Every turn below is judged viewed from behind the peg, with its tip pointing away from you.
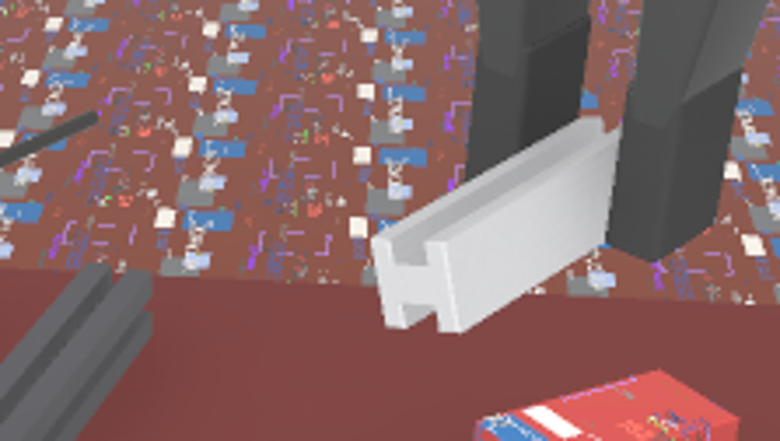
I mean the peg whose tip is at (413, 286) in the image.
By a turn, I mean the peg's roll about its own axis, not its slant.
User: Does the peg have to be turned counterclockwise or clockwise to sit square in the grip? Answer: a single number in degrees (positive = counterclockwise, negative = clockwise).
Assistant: 18
